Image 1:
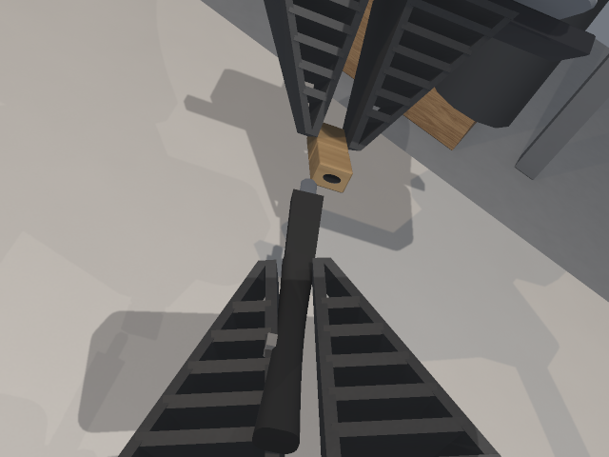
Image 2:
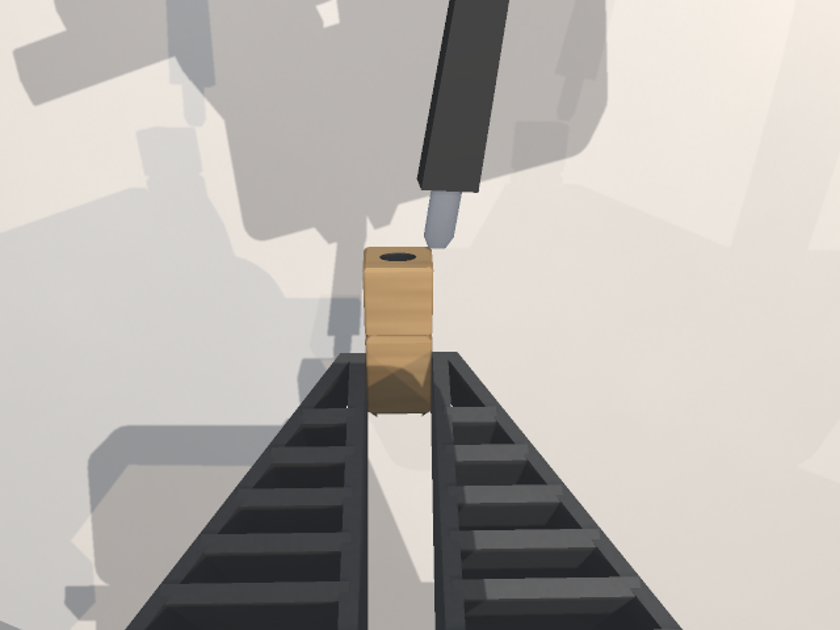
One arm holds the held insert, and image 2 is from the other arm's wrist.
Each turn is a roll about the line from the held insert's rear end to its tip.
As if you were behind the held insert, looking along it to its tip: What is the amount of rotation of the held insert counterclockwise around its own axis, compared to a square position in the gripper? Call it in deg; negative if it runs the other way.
-14

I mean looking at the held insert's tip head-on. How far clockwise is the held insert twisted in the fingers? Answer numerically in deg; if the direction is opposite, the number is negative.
-14
